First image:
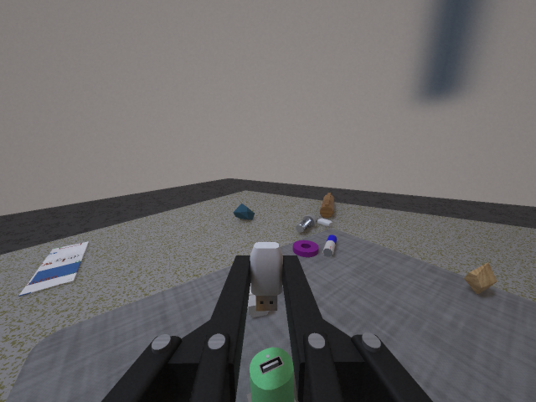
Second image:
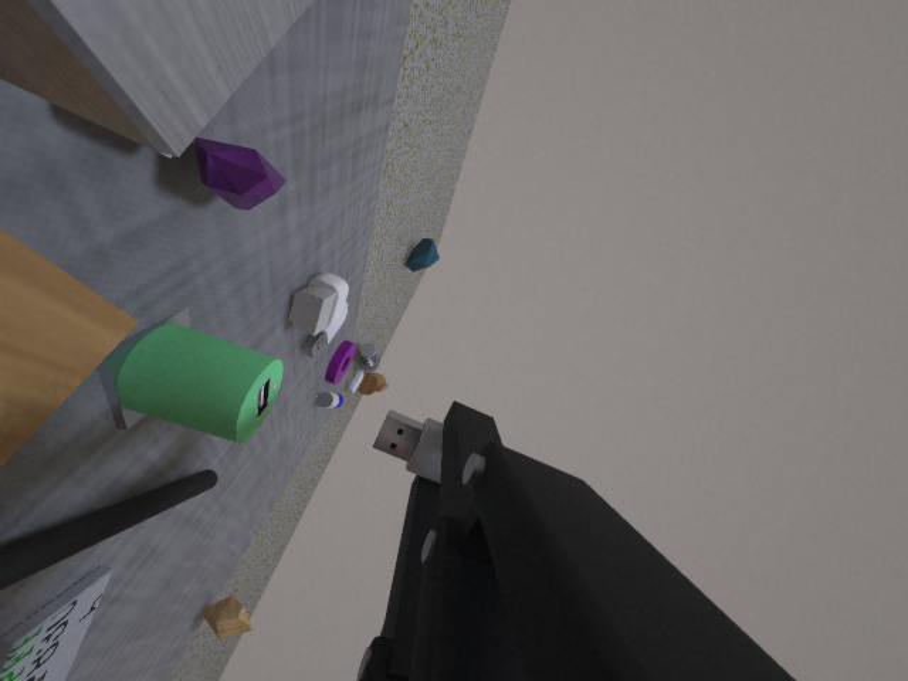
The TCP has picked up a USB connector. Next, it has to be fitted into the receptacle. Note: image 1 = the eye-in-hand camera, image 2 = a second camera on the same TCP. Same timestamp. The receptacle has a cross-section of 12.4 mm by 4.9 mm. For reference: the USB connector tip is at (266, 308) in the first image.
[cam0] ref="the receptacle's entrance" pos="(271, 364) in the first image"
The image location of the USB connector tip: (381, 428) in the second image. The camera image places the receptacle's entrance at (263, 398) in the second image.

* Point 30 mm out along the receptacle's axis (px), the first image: (269, 319)
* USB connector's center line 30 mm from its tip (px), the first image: (266, 260)
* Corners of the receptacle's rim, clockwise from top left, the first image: (259, 365), (279, 356), (282, 364), (262, 373)
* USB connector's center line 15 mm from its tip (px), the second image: (425, 446)
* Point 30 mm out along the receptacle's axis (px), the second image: (364, 432)
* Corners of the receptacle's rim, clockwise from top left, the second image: (269, 378), (266, 406), (257, 418), (259, 390)
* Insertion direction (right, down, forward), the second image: [-0.92, -0.36, -0.15]
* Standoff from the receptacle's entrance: 0.034 m
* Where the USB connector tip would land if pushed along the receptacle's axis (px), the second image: (269, 391)
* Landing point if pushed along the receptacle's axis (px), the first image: (269, 359)
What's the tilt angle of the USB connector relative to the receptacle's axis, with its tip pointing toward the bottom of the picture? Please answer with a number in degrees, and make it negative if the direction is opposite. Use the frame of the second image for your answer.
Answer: -4
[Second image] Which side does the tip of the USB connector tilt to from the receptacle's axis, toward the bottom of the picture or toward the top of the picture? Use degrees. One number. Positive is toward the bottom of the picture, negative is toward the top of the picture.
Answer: -4
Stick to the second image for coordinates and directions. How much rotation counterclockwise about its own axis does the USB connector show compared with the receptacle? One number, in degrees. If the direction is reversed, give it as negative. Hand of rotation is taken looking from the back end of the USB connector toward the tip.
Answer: -22
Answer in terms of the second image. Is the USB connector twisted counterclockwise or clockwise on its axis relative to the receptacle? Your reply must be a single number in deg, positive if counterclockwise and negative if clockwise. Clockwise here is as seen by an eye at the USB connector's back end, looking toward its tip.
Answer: -22
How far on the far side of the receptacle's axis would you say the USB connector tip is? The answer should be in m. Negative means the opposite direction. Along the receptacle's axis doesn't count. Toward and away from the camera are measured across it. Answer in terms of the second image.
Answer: 0.002
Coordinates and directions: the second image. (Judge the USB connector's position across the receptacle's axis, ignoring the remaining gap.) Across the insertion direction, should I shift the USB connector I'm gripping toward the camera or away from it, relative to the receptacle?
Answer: I should shift it toward the camera.
